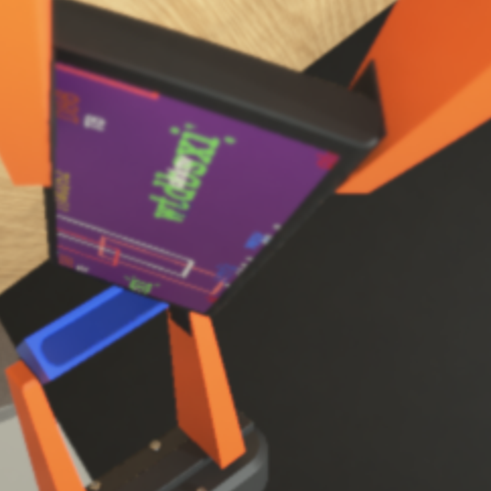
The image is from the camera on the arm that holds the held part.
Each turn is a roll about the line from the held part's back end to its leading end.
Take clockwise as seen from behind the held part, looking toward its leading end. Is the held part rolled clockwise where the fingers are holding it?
yes
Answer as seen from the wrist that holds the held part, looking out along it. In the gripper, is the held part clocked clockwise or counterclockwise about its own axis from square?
clockwise
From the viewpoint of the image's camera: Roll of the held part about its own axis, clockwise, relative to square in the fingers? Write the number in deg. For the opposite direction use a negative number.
+18.6
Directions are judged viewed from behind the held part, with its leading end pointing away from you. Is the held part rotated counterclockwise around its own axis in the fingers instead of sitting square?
no
